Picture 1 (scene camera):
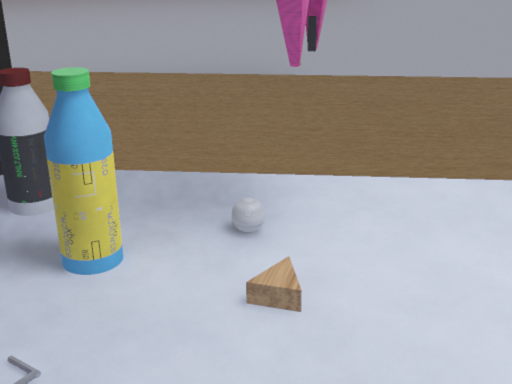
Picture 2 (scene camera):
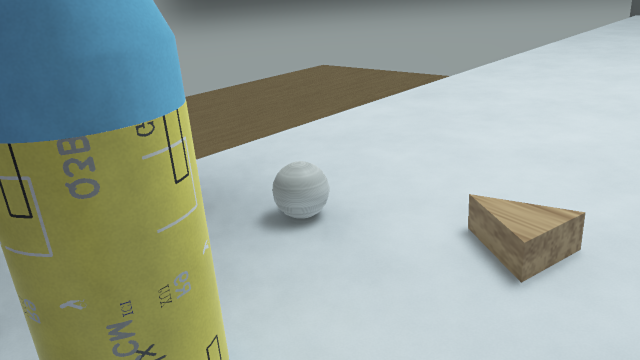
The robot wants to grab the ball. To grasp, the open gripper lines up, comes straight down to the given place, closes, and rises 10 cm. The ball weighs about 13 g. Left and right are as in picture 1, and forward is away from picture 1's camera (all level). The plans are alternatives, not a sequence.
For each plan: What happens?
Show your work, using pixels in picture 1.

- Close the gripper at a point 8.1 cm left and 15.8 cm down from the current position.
Open fingertips: [211, 226] and [231, 201]
Their height above the table: 1.7 cm
Way in: clear.
Between the pads: nothing. They close 0.6 cm to the side of it.
Answer: The fingers miss it, and close on air.

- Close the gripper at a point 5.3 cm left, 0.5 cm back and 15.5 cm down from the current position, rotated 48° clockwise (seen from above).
Open fingertips: [220, 217] and [276, 206]
Their height above the table: 2.0 cm
Way in: clear.
The fingers overlap it by 1.4 cm from their tips.
Width at the pads: 3.3 cm
Once gripped, the pads press on it about 10° from head-on.
Weight: about 13 g
Center of mass: [248, 215], 0.0 cm horizontally from the middle of where it's gripped
The pads can hold that.
Answer: It's held firmly, and lifts cleanly.

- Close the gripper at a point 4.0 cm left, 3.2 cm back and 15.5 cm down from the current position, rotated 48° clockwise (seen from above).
Open fingertips: [232, 230] and [290, 218]
Their height above the table: 2.0 cm
Way in: clear.
Between the pads: nothing. They close 0.9 cm to the side of it.
Answer: The fingers miss it, and close on air.

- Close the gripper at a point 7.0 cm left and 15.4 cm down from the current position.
Open fingertips: [222, 222] and [241, 197]
Their height above the table: 2.2 cm
Way in: clear.
The fingers overlap it by 0.7 cm from their tips.
They meet a corner or a slope.
That's too steep for friction to hold.
Answer: It slips out as the fingers close.

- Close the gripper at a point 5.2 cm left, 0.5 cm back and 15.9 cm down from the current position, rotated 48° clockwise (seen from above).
Open fingertips: [221, 222] and [277, 210]
Their height above the table: 1.6 cm
Way in: clear.
The fingers overlap it by 1.9 cm from their tips.
Width at the pads: 3.4 cm
Once gripped, the pads press on it head-on.
Weight: about 13 g
Center of mass: [248, 215], 0.1 cm horizontally from the middle of where it's gripped
The pads can hold that.
Answer: It's held firmly, and lifts cleanly.
